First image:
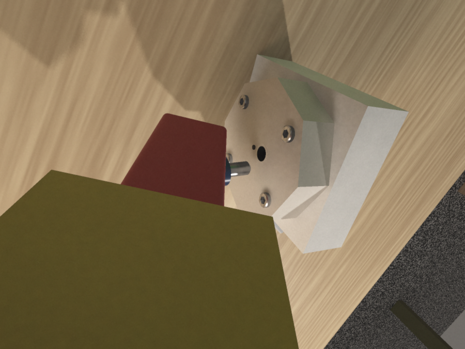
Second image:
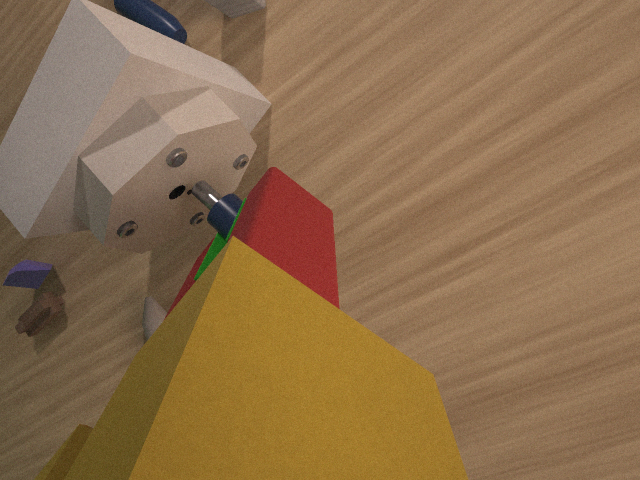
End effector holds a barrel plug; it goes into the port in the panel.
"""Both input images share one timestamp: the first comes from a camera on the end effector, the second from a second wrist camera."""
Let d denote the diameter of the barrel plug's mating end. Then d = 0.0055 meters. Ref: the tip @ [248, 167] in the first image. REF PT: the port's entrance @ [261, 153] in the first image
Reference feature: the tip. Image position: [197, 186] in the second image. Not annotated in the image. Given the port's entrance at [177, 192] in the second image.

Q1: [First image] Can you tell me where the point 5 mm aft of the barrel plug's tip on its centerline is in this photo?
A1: [237, 169]

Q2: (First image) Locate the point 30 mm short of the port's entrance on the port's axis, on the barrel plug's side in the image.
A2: [191, 152]

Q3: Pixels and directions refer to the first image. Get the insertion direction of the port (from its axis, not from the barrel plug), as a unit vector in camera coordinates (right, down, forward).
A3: [0.87, -0.01, 0.50]

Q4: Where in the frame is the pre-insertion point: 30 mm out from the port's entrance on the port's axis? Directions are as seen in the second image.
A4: [241, 262]

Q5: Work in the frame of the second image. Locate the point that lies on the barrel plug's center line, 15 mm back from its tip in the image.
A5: [231, 217]

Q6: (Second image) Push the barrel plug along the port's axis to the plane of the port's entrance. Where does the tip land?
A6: [188, 176]

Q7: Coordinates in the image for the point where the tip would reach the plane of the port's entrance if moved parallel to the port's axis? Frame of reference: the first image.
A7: [256, 167]

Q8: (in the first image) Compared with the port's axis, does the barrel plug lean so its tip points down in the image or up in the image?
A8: Up

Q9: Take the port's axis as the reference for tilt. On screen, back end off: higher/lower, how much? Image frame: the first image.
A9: Lower, 6°

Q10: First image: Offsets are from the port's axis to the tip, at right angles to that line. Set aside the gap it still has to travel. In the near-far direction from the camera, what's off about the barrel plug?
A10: It's too far from the camera.
